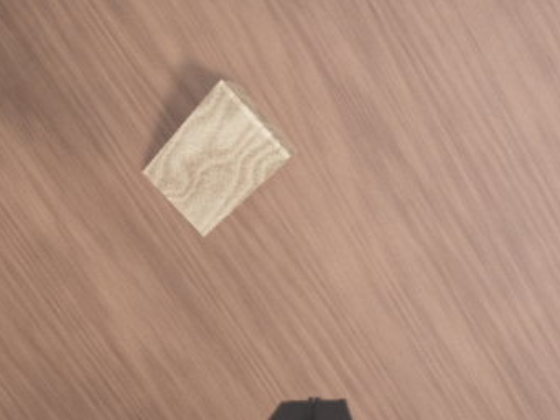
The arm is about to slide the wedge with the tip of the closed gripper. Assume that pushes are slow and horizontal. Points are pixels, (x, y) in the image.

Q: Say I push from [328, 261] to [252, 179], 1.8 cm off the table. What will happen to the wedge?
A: It slides along with almost no turn.
